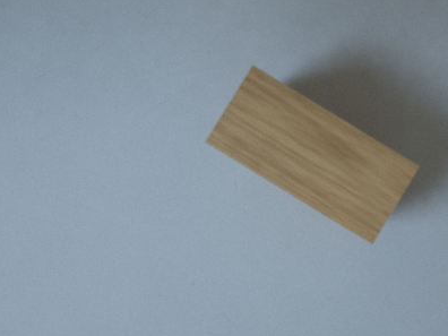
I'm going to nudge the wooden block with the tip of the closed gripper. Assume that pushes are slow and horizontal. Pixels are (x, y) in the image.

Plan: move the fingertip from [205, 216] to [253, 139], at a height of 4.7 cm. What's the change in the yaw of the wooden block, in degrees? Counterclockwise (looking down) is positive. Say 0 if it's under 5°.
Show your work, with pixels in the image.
In the image, it goes mostly up.
The center of mass is at [312, 156].
The push's line passes left of the center of mass.
Pushing up, left of the center of mass, turns it clockwise.
Answer: -21
